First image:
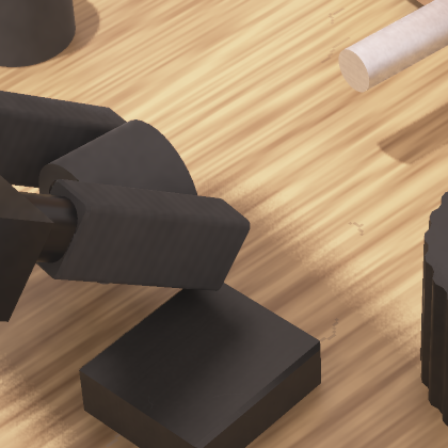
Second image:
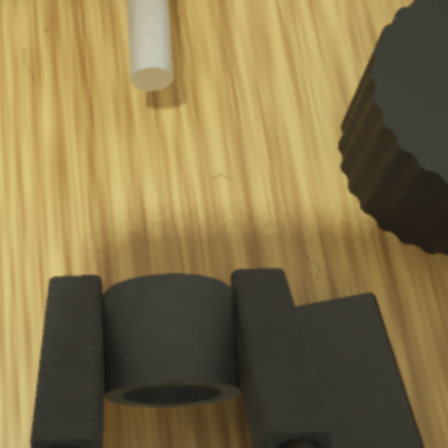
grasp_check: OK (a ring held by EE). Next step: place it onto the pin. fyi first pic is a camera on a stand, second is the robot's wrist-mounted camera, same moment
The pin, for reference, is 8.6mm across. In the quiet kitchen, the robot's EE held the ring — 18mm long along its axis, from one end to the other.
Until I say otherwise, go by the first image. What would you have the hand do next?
It's lined up and straight, so push it straight on.
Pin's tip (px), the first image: x=353, y=70
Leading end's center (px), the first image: x=161, y=178
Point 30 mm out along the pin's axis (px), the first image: x=225, y=141
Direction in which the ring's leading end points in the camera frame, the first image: [0.79, -0.46, 0.40]
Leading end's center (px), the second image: x=166, y=294
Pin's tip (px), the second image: x=151, y=79
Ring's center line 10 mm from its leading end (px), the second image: x=169, y=349
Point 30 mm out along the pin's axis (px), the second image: x=158, y=217
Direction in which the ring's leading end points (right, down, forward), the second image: [-0.02, -0.93, 0.38]
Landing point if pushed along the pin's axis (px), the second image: x=155, y=78
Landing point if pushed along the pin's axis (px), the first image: x=356, y=71

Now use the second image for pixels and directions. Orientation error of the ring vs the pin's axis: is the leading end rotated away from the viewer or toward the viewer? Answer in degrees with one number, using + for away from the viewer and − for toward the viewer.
0
